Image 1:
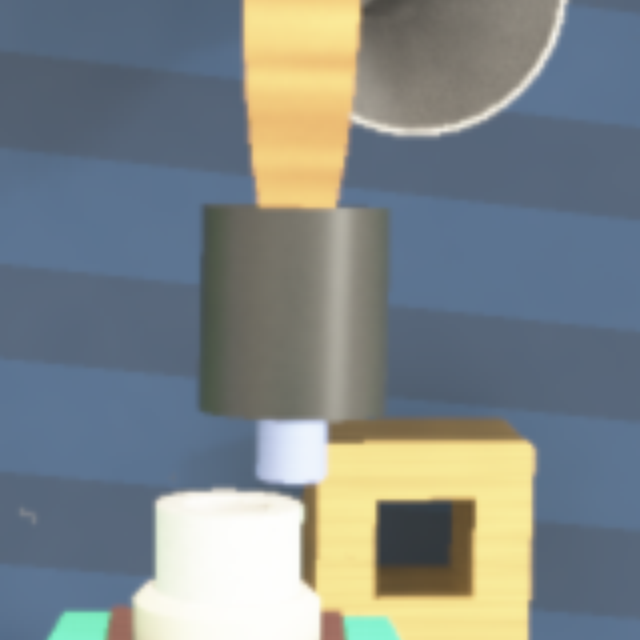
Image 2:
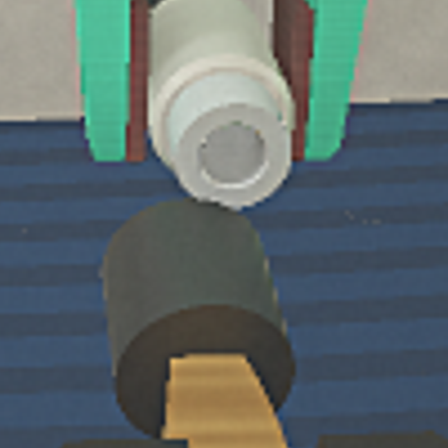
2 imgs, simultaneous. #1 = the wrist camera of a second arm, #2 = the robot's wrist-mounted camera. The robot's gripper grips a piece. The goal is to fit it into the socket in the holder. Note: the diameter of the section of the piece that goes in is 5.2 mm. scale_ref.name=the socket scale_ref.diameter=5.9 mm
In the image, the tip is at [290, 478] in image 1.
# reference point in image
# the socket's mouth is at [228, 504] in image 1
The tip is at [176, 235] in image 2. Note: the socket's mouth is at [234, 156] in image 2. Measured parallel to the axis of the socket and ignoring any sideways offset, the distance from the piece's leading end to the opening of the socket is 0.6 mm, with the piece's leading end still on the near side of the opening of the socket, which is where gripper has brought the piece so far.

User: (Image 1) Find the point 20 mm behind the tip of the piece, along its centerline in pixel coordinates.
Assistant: [296, 213]
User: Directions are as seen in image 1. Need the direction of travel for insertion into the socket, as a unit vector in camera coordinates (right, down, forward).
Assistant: [-0.02, 1.00, 0.07]
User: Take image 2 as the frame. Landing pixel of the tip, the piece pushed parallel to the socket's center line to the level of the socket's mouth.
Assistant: [176, 232]
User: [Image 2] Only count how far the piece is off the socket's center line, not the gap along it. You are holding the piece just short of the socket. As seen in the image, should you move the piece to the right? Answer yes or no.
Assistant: Yes
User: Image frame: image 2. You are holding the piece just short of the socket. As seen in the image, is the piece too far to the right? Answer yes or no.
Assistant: No
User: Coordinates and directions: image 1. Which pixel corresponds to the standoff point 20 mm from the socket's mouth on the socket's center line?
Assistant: [233, 226]
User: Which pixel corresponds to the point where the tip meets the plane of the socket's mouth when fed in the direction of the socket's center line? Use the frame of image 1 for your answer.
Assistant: [290, 485]
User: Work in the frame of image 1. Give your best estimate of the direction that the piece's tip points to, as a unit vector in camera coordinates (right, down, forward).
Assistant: [-0.02, 1.00, 0.04]
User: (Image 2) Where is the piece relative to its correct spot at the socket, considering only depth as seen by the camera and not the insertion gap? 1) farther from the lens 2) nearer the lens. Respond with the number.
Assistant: 1
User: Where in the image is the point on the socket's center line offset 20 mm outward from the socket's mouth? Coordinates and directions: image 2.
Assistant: [273, 280]
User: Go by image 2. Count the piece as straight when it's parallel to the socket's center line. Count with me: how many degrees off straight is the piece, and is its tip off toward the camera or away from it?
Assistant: 2 degrees, toward the camera.
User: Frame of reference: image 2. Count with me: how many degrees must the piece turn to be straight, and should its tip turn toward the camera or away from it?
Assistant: 2 degrees, away from the camera.
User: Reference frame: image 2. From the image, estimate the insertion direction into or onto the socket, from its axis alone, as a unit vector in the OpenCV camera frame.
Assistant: [0.02, -0.43, 0.90]
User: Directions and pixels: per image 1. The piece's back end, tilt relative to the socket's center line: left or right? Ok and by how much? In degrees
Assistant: 0°
